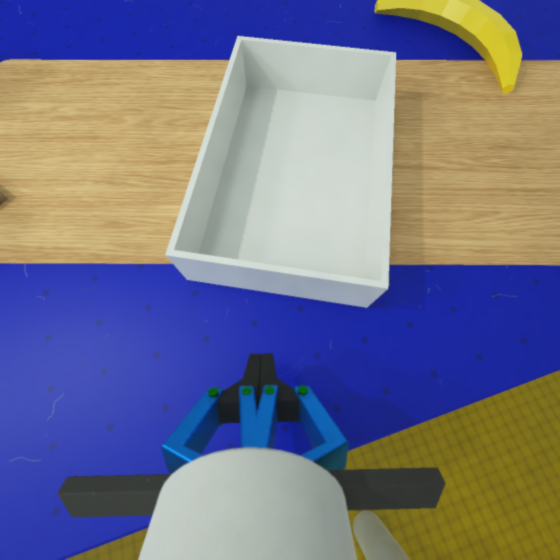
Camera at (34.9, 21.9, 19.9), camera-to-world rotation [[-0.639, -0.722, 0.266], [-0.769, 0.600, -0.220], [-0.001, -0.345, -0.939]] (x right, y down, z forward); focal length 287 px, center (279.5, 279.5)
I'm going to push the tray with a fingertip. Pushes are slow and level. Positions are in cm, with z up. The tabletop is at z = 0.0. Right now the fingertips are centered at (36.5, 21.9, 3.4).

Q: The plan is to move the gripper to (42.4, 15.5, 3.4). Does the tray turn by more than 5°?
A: No.
